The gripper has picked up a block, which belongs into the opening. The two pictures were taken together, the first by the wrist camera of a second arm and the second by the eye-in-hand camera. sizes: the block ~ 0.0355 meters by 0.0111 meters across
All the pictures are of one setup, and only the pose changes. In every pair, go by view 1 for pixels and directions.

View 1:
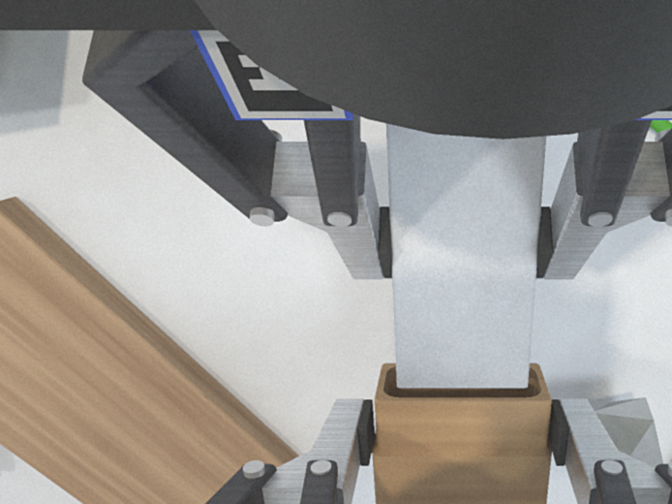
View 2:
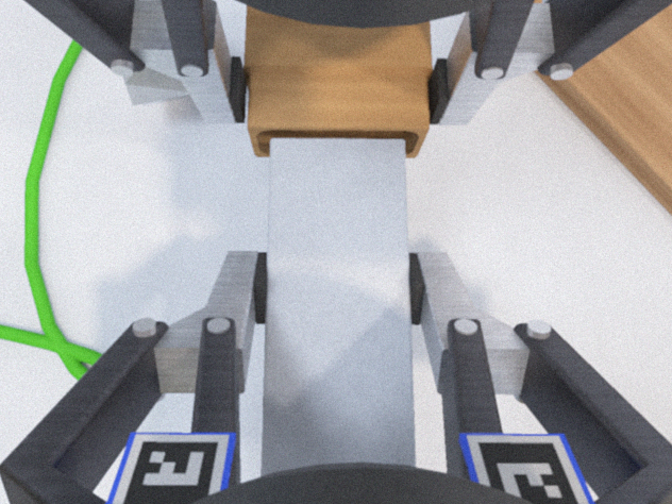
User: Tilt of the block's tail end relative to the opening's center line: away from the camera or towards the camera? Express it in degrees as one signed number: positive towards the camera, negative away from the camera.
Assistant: 0.0

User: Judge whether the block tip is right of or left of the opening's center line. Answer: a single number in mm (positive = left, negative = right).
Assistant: 0

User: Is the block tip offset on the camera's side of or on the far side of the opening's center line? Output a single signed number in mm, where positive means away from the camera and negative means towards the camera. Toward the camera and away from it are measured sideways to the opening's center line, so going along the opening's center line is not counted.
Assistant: 0
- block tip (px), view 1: (461, 378)
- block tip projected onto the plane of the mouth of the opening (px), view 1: (461, 380)

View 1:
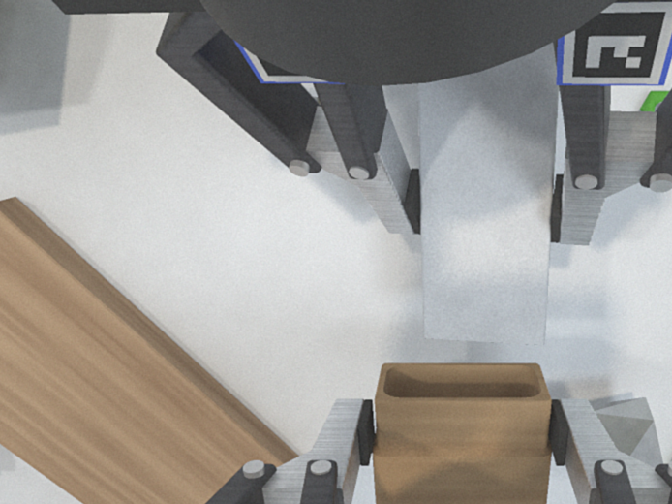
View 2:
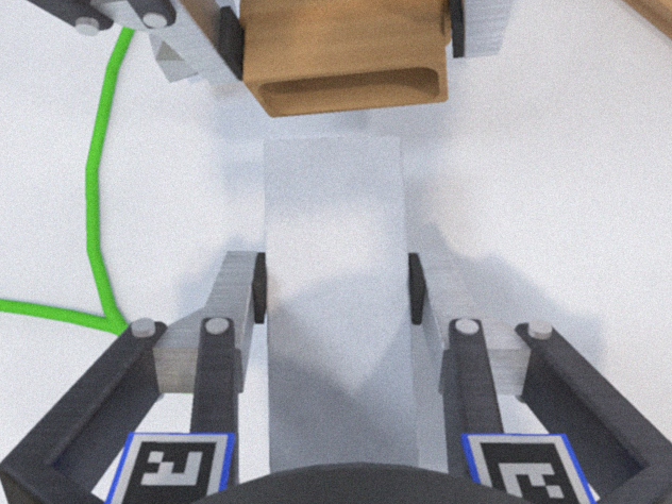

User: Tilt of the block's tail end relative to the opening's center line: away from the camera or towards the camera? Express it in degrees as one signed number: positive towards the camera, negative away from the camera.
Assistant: -5.7

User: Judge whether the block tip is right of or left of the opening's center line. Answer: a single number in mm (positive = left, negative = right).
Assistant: -6

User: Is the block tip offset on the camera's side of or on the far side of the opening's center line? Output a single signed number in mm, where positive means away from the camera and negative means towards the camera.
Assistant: +16
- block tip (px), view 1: (484, 335)
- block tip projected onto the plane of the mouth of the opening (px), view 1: (484, 356)

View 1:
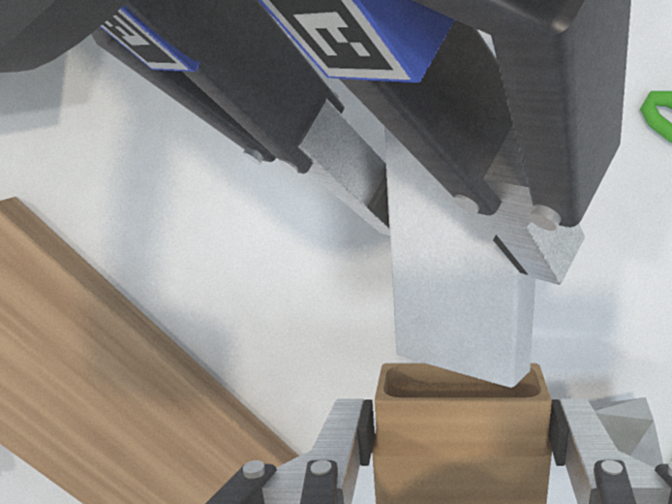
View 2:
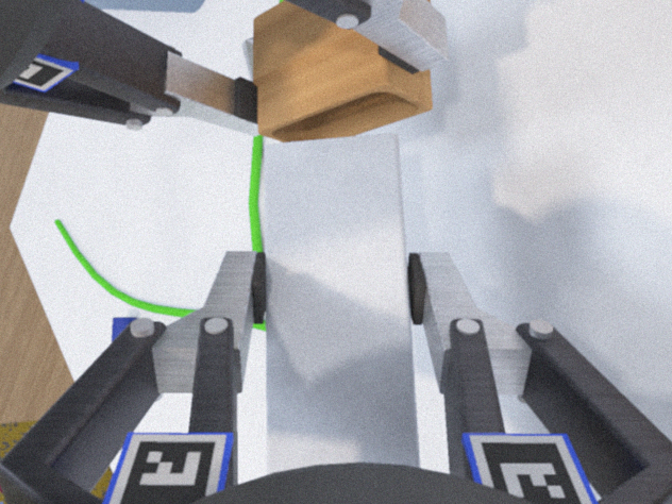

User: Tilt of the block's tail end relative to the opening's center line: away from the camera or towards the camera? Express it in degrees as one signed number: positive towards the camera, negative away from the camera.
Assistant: 0.0

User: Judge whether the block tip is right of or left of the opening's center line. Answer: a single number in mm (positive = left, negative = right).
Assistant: 0

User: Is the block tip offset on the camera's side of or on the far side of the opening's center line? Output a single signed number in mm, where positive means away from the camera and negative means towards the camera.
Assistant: -5
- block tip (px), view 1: (461, 361)
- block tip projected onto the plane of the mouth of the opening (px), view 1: (460, 389)

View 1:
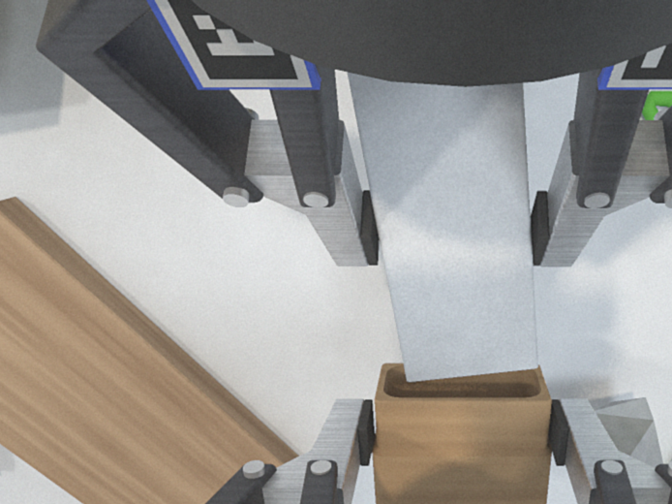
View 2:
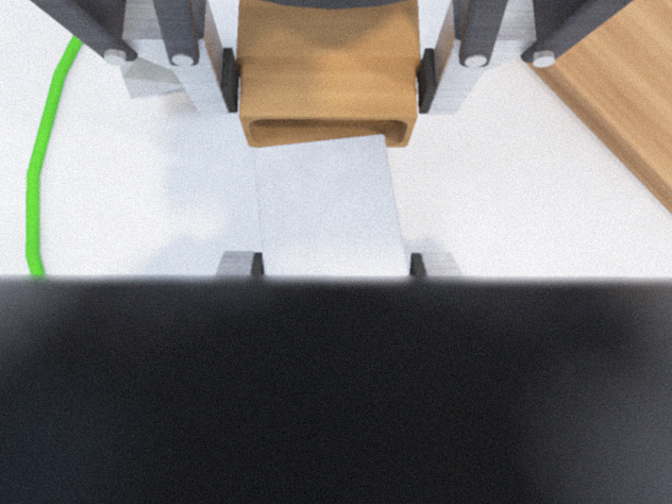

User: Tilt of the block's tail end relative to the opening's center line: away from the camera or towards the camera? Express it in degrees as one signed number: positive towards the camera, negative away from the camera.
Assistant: +4.5

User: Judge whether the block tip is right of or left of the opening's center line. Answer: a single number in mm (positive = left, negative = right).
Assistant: -3

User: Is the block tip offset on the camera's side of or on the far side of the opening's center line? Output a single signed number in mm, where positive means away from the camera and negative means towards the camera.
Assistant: 0
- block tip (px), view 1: (471, 364)
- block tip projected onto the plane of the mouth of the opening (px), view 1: (470, 380)
